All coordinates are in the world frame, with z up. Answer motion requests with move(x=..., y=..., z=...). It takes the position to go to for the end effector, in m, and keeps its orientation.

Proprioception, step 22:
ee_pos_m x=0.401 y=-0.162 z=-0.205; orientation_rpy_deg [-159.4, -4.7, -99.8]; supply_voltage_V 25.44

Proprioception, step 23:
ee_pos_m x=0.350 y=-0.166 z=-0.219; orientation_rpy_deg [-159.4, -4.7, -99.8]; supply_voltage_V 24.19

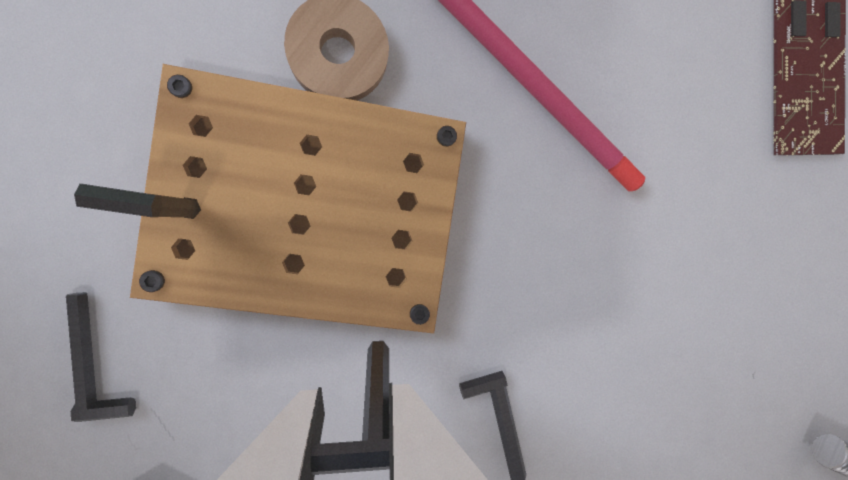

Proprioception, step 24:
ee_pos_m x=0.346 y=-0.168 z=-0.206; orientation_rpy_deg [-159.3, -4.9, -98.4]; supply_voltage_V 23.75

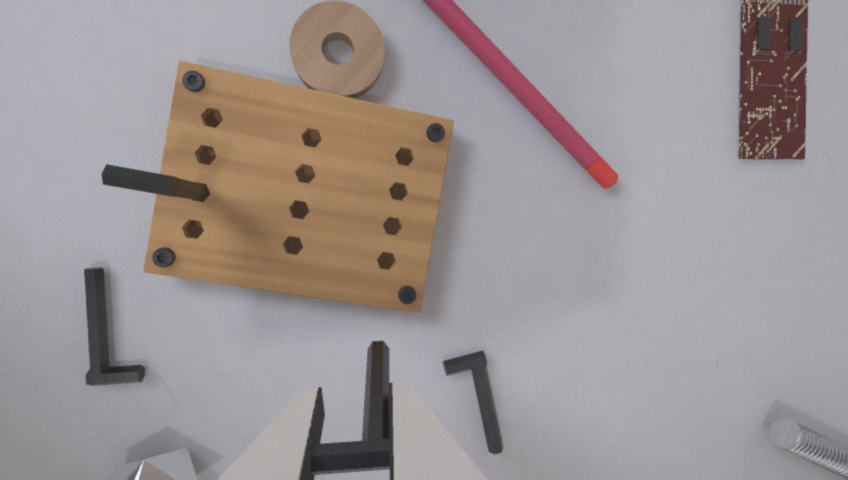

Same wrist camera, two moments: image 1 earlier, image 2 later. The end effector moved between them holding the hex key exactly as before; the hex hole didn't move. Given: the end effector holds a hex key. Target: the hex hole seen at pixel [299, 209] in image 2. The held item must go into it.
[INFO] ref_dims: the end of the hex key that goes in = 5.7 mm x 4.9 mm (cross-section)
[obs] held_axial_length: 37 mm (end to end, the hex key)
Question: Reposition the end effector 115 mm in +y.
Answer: move(x=0.346, y=-0.053, z=-0.206)
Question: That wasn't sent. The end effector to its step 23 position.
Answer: move(x=0.350, y=-0.166, z=-0.219)
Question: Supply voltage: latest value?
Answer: 23.75 V
